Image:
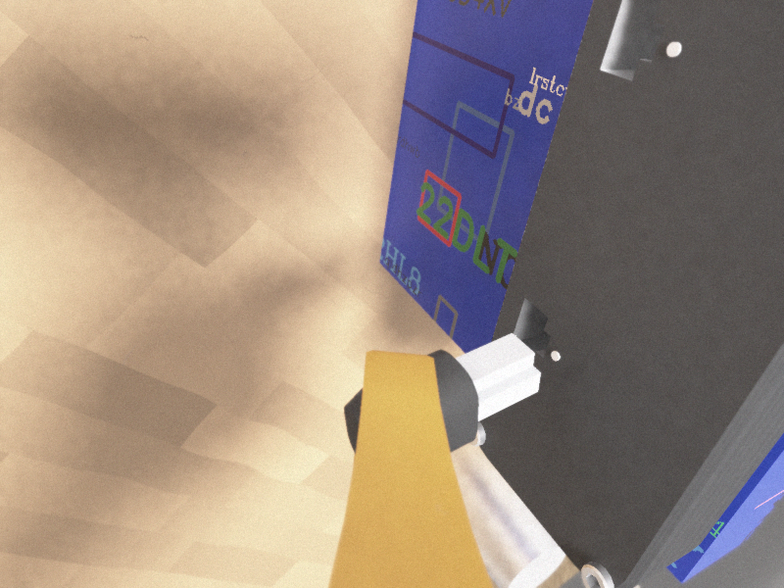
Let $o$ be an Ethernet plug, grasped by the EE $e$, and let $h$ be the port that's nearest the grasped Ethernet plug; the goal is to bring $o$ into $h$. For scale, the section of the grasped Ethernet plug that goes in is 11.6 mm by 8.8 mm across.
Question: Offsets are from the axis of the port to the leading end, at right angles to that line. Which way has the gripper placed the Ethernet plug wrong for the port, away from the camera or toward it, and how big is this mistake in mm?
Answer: Toward the camera, 6 mm.
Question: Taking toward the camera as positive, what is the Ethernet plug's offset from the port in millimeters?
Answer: 6 mm
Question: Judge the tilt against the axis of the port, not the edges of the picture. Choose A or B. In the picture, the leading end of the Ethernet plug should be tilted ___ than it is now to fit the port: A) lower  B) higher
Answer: A
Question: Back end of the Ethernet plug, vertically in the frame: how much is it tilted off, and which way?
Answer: 7°, down
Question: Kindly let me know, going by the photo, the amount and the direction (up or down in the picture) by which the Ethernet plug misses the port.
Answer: Down, 6 mm
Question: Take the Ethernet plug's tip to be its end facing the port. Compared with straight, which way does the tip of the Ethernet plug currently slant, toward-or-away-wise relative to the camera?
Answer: Toward the camera
